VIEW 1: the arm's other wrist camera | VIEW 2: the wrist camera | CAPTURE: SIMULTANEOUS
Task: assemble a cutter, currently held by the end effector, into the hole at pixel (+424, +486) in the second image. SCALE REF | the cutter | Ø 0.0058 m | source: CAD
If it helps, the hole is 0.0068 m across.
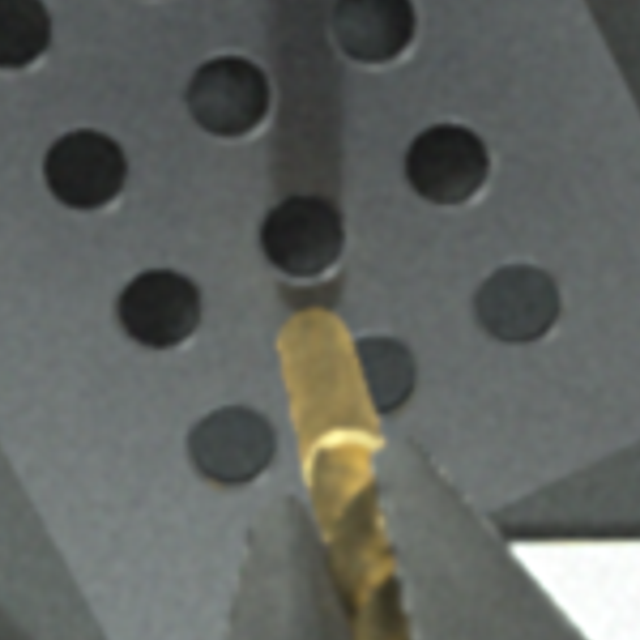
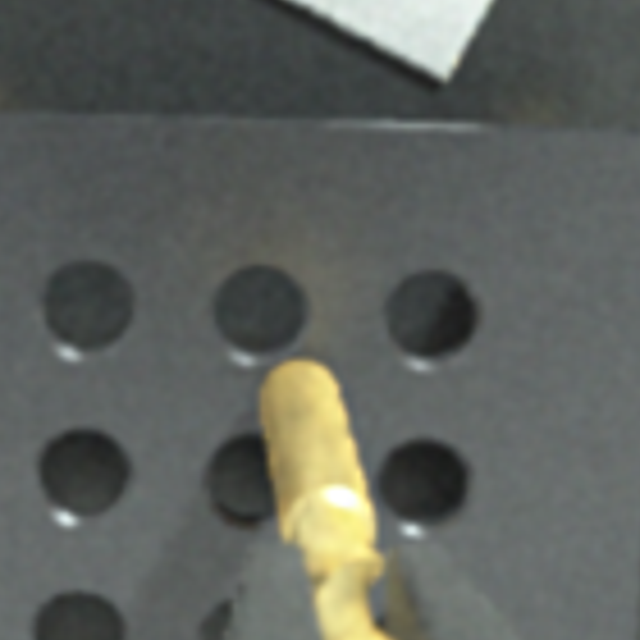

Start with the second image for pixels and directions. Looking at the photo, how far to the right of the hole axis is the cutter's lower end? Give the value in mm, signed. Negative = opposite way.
-7

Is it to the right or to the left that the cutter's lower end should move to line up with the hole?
right

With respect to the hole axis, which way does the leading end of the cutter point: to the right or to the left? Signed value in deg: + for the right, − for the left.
0.4

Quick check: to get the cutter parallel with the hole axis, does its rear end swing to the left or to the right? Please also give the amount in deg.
right, 0.4°

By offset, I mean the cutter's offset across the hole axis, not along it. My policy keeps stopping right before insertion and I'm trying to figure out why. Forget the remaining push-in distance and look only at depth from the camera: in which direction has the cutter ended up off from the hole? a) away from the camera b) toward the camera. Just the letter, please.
b
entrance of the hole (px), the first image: (159, 310)
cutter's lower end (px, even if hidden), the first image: (313, 342)
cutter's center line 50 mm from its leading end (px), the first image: (378, 584)
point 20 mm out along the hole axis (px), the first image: (161, 386)
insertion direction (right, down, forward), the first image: [0.01, -0.16, 0.99]
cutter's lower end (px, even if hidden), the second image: (298, 396)
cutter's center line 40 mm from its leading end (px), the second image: (341, 589)
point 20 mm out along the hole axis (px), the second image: (459, 581)
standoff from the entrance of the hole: 2 mm
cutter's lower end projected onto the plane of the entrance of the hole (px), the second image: (296, 388)
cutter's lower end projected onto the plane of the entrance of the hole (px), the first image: (311, 334)

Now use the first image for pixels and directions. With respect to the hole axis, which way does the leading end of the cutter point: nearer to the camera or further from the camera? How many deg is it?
0.0°
